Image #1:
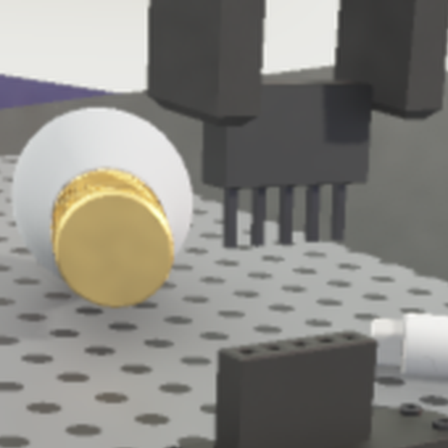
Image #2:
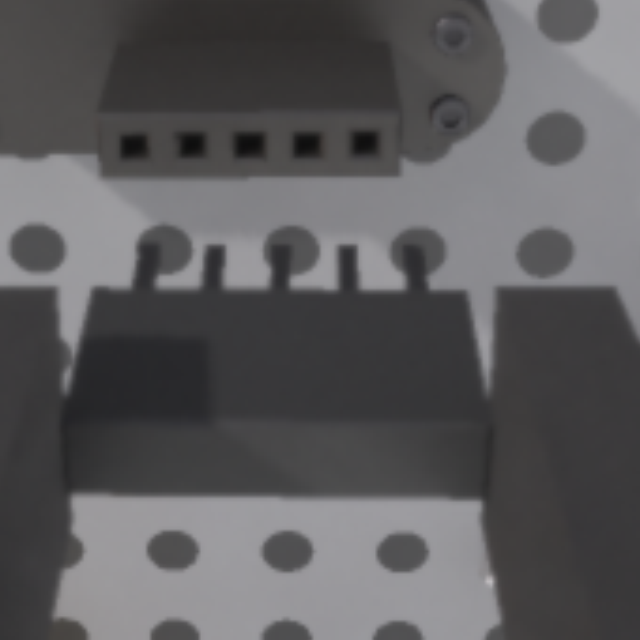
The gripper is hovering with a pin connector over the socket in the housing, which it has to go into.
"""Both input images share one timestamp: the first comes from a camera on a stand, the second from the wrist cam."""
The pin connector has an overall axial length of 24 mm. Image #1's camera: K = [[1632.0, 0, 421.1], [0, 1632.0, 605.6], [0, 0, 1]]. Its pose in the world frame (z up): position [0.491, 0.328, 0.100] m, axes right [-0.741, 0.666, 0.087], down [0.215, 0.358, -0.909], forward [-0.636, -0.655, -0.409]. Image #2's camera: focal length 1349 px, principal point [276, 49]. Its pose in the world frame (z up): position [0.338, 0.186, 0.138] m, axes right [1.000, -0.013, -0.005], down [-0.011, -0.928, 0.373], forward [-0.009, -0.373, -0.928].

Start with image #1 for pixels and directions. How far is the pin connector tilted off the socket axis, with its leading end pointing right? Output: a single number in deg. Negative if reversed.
1

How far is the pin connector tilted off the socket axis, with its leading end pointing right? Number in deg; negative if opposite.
1

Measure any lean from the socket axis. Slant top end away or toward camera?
toward

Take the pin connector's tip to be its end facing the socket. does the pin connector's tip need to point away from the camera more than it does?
yes

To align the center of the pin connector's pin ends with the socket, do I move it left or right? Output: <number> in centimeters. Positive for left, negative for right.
-0.32

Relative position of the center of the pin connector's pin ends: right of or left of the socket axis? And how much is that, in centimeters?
0.32 cm left

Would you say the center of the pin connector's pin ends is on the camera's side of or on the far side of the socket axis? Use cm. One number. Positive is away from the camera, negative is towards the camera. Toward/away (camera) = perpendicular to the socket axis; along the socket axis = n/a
-0.05

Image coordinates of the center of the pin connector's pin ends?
[284, 243]

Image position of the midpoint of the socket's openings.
[299, 343]

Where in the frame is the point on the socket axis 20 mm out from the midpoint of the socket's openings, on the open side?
[307, 214]

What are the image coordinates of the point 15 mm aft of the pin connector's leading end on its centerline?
[288, 141]

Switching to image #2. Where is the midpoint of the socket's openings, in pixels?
[249, 147]

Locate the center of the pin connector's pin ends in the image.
[281, 252]

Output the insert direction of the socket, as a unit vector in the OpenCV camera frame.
[0.00, -0.37, 0.93]

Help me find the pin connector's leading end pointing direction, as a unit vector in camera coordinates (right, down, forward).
[0.02, -0.41, 0.91]

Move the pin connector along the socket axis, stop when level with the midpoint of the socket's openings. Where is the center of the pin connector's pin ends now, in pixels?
[281, 163]

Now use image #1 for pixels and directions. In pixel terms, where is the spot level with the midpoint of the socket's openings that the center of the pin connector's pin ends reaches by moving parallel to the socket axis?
[279, 342]
